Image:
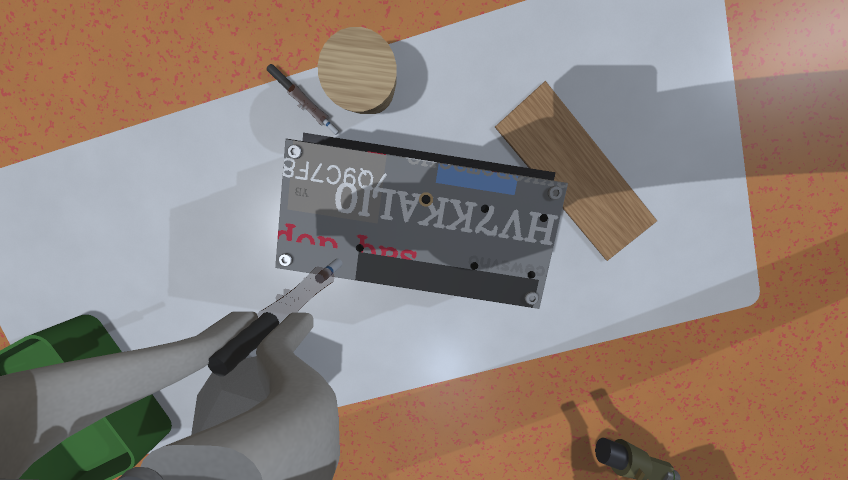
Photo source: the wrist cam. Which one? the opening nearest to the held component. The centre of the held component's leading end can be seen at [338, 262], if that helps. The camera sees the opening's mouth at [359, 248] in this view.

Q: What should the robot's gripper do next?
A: Tilt the held component's rear end 13.3 degrees right and 10.6 degrees toward the top of the picture, pivoting on its tip. Shift the held component 3 mm right. Then slide it straight in.
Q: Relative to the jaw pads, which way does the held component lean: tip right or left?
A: right
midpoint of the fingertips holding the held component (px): [274, 318]
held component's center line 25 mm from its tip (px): [303, 292]
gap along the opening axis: 30 mm
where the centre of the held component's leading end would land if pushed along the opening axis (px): [354, 247]
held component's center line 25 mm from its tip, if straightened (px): [318, 280]
